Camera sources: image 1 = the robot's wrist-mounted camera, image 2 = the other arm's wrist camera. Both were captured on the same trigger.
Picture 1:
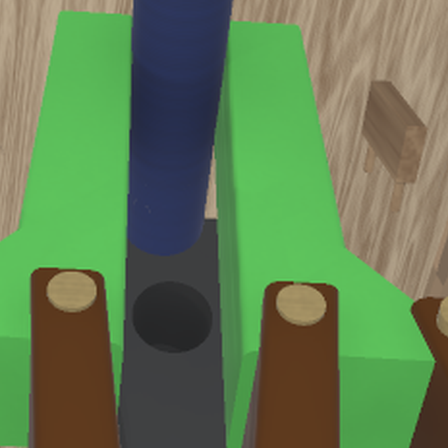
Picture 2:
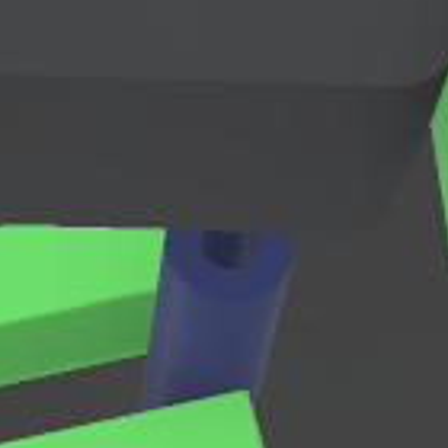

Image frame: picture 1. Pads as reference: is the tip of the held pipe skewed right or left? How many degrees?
Right, 1 degree
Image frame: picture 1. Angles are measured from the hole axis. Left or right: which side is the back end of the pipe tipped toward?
Left
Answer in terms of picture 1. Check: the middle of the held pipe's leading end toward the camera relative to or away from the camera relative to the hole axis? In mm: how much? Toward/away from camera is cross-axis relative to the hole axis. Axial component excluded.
Away, 4 mm
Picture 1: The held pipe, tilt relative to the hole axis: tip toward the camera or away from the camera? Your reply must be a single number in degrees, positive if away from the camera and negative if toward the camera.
+1
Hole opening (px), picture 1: [172, 316]
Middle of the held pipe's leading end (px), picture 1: [162, 220]
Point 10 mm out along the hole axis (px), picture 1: [179, 279]
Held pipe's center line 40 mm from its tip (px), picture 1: [180, 23]
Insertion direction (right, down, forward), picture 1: [-0.06, 0.63, 0.78]
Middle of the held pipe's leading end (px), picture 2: [229, 241]
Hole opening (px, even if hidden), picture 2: [190, 123]
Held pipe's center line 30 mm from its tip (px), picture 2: [202, 377]
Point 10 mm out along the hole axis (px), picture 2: [181, 176]
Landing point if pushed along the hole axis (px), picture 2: [250, 151]
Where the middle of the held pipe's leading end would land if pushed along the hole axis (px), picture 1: [151, 290]
